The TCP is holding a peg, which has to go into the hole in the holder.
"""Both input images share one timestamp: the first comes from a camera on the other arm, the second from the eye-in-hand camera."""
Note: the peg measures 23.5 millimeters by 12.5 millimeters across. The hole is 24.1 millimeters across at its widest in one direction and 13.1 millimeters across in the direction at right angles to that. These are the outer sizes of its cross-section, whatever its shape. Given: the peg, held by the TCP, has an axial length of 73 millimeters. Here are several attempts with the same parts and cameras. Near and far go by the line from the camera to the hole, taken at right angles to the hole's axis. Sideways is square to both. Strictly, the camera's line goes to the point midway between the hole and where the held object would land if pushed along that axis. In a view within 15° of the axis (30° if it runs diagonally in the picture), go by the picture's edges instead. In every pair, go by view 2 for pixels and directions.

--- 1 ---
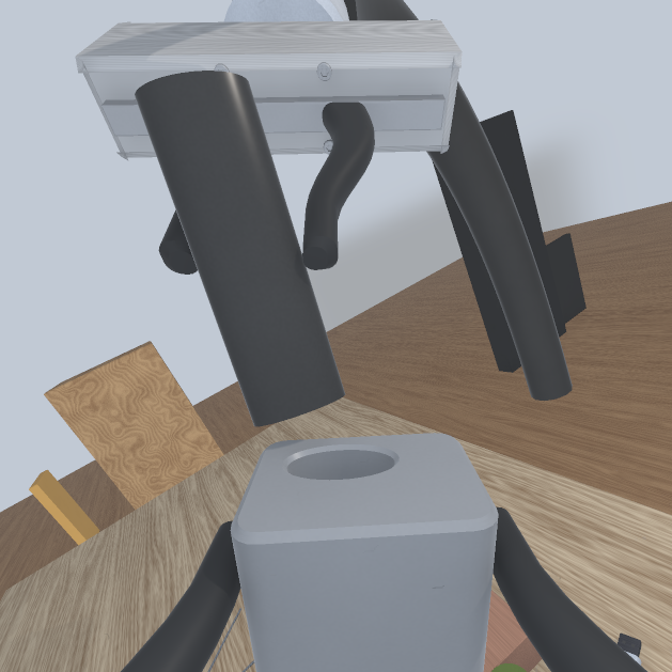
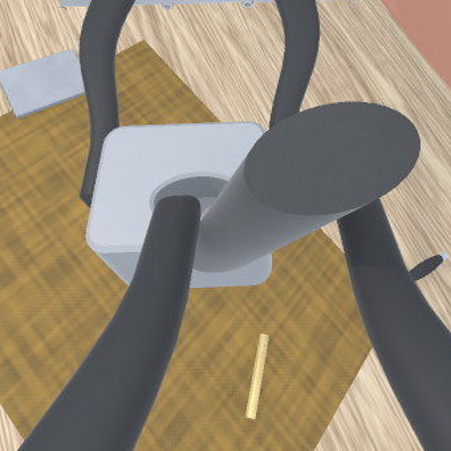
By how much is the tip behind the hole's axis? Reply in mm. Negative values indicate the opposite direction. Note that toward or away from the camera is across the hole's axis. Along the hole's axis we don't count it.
-15.5
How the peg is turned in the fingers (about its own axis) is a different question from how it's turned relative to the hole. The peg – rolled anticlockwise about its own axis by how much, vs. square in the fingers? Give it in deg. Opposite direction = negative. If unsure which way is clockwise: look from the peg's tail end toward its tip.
17
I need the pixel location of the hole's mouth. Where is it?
(197, 198)
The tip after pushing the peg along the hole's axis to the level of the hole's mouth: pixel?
(233, 249)
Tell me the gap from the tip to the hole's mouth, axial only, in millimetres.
7.3 mm

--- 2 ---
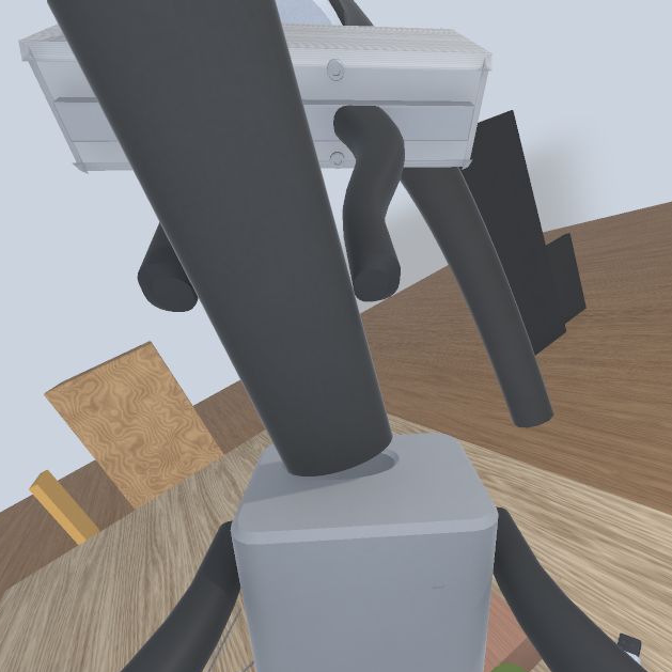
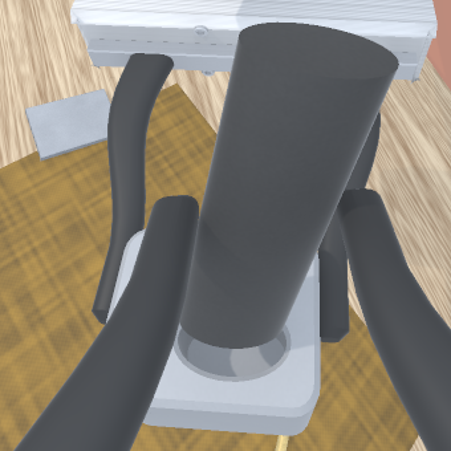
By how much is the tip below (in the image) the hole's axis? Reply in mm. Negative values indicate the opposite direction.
-3.2
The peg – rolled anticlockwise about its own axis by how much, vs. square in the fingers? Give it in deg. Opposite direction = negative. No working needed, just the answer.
2
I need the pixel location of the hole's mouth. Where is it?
(231, 339)
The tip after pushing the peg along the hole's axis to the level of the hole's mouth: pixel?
(233, 322)
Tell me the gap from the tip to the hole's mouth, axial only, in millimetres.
4.5 mm

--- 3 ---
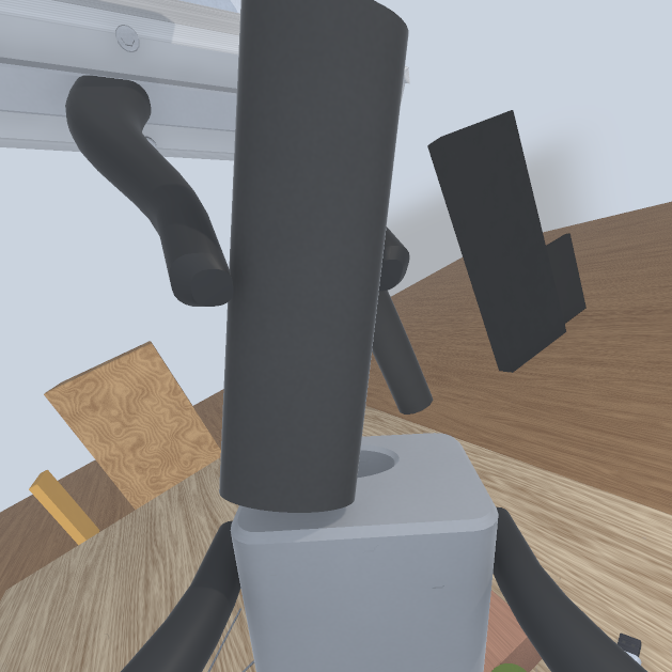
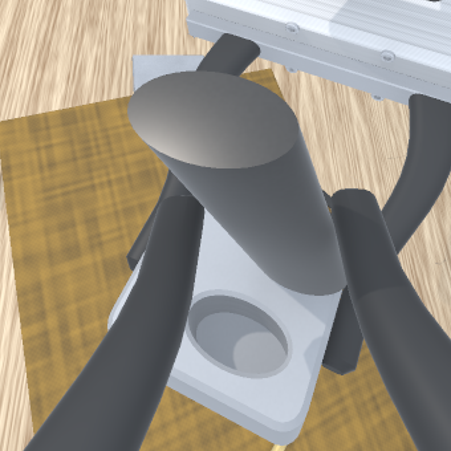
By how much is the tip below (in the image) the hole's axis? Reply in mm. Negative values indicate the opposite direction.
-13.1
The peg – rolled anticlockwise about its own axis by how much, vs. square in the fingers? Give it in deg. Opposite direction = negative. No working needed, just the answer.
-22
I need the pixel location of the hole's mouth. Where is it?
(236, 331)
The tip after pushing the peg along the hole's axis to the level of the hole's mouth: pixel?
(300, 268)
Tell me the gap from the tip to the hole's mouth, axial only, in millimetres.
4.3 mm

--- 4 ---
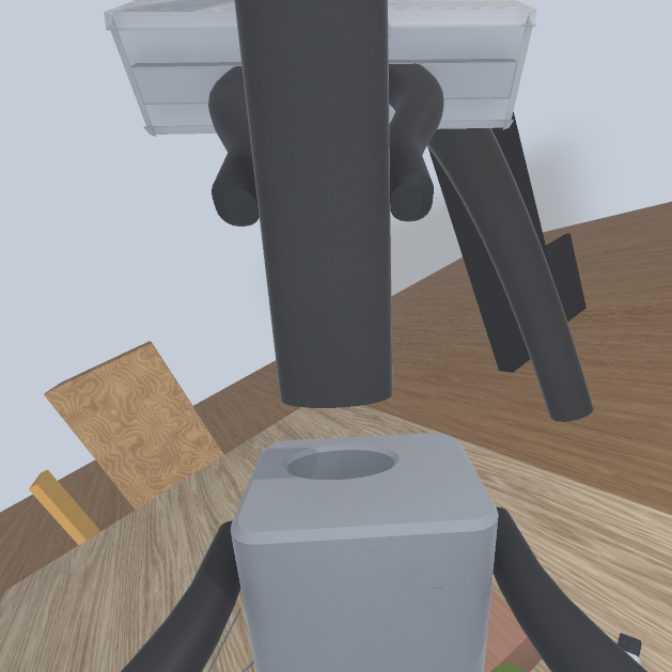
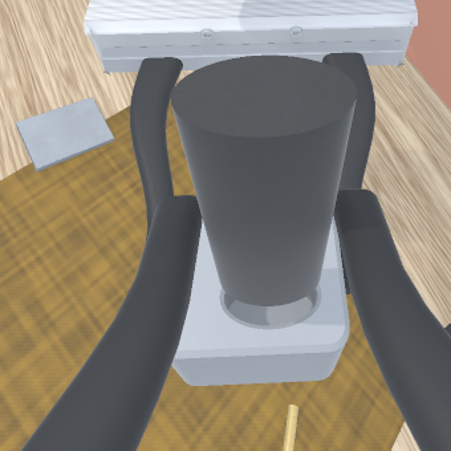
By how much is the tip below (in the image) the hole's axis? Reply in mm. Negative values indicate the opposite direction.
0.0
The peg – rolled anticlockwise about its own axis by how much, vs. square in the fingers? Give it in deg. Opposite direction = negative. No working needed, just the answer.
0
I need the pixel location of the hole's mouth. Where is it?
(270, 295)
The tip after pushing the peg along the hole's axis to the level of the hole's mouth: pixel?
(270, 295)
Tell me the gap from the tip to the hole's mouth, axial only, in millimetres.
15.4 mm

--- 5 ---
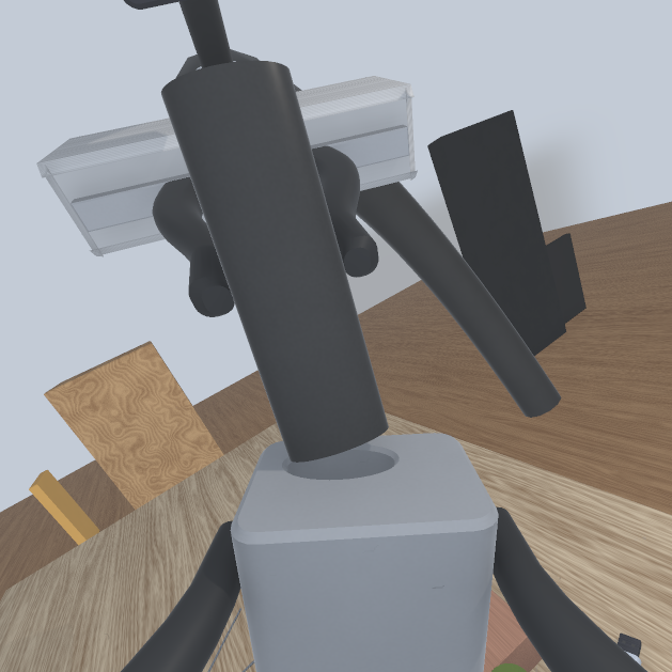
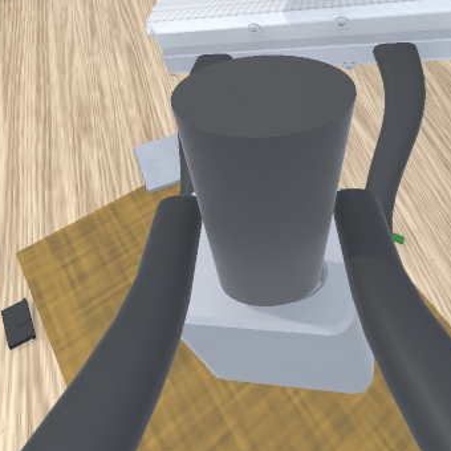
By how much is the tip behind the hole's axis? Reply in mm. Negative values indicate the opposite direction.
-2.3
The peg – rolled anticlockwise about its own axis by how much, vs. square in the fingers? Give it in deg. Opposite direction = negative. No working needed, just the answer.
2
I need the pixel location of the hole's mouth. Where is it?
(274, 270)
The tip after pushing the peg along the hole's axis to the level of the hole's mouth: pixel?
(273, 282)
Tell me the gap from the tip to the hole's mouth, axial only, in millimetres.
3.2 mm
